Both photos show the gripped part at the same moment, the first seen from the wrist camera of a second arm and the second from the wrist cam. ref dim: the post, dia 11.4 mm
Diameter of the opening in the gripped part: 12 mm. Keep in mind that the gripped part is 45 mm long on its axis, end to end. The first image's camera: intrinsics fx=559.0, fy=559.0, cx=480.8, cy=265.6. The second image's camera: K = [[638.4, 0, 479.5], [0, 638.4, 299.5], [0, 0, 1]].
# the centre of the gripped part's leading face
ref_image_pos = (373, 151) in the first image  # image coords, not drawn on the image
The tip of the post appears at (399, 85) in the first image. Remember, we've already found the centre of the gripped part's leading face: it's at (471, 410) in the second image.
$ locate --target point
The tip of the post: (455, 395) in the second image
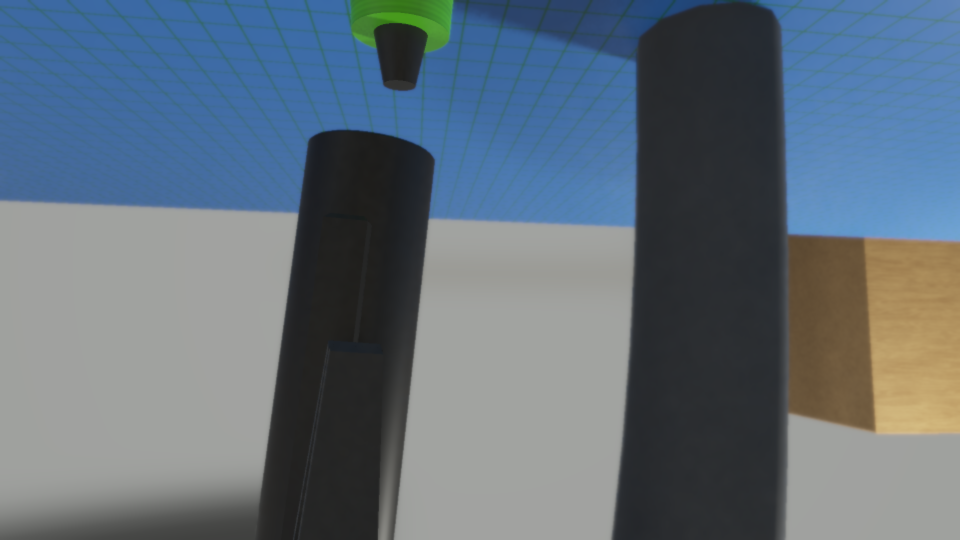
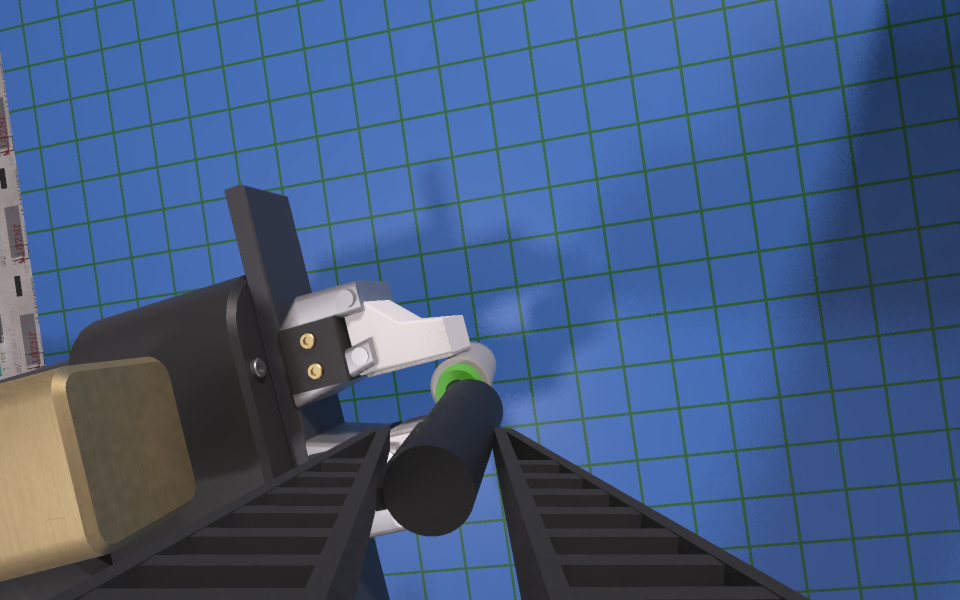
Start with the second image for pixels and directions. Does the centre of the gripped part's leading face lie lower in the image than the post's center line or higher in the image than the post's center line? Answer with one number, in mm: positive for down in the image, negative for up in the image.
2
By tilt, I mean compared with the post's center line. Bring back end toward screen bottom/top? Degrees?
Toward screen top, 5.4°
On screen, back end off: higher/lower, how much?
Lower, 5.4°
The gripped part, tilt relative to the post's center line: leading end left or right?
Right
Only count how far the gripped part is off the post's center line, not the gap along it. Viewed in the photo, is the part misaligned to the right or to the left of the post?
Right
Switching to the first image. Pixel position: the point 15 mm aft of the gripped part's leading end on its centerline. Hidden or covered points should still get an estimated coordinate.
(356, 285)
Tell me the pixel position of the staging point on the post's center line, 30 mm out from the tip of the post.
(391, 370)
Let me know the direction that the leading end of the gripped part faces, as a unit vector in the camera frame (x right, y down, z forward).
[0.10, -0.99, 0.11]
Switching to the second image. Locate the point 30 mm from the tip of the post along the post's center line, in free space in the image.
(440, 420)
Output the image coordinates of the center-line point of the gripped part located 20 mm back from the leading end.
(456, 439)
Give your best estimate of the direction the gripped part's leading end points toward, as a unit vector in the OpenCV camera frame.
[0.13, -0.10, 0.99]
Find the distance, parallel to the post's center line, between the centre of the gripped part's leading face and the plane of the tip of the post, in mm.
6 mm
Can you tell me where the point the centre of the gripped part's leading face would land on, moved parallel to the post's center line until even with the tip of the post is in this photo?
(473, 405)
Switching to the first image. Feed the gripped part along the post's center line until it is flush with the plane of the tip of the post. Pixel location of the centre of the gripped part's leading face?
(374, 94)
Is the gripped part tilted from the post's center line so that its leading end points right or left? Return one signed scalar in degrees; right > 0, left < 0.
5.0
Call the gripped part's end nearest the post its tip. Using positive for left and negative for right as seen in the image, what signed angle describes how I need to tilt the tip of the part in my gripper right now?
5.0°
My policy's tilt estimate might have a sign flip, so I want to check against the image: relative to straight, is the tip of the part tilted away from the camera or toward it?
The tip is tilted away from the camera.
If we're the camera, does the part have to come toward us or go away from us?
toward us
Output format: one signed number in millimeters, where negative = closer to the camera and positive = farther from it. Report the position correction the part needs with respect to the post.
-4
